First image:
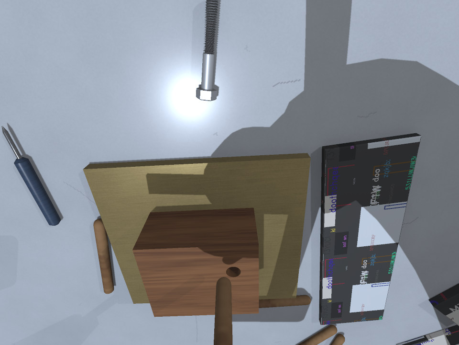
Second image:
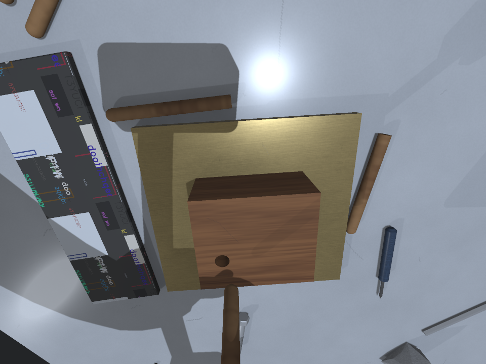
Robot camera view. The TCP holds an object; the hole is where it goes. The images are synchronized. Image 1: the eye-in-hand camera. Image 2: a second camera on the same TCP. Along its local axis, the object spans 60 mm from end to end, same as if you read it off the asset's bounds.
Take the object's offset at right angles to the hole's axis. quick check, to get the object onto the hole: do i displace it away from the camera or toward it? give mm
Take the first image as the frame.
away from the camera, 6.2 mm
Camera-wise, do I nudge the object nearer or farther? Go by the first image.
farther
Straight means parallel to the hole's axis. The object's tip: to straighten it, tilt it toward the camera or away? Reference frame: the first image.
Toward, by 3°.
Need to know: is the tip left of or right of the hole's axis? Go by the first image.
left
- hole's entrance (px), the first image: (233, 272)
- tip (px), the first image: (223, 279)
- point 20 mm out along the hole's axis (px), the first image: (233, 313)
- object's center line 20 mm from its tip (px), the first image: (223, 324)
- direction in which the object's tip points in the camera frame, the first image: [-0.02, -0.43, 0.90]
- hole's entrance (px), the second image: (222, 261)
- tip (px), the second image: (231, 286)
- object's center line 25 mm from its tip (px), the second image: (230, 343)
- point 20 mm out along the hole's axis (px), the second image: (220, 295)
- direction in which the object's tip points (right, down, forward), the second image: [-0.02, -0.43, 0.90]
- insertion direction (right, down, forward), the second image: [-0.03, -0.38, 0.92]
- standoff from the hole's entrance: 9.1 mm
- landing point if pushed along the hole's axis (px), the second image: (231, 271)
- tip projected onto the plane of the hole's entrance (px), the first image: (224, 262)
